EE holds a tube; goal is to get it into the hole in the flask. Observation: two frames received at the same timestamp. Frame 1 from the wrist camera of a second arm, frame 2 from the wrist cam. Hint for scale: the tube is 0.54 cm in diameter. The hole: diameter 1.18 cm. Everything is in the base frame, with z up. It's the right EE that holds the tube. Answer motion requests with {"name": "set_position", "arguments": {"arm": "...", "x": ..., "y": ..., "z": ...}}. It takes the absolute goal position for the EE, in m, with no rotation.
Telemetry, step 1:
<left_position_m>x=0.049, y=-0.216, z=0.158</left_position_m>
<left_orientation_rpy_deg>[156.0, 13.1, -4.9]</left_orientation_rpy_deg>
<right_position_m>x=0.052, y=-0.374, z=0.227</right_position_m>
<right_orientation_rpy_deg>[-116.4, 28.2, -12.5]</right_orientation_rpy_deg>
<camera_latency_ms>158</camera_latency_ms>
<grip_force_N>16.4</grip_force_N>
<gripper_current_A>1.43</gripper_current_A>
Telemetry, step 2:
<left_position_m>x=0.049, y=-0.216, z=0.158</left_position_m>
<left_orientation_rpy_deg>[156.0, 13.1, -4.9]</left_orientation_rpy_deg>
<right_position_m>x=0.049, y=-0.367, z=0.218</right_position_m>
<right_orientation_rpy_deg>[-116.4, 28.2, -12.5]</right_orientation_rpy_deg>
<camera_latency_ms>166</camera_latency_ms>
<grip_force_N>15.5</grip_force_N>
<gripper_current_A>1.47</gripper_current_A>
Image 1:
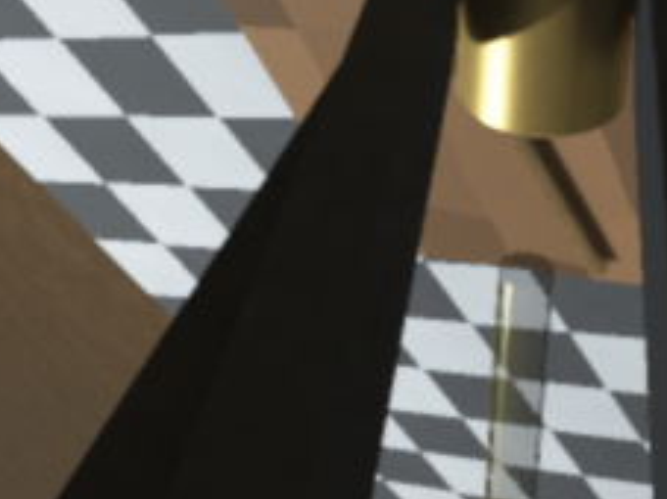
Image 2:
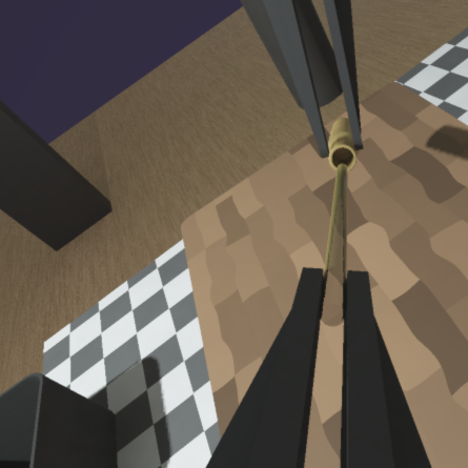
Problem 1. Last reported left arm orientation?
[156.0, 13.1, -4.9]
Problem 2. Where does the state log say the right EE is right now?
x=0.049, y=-0.367, z=0.218
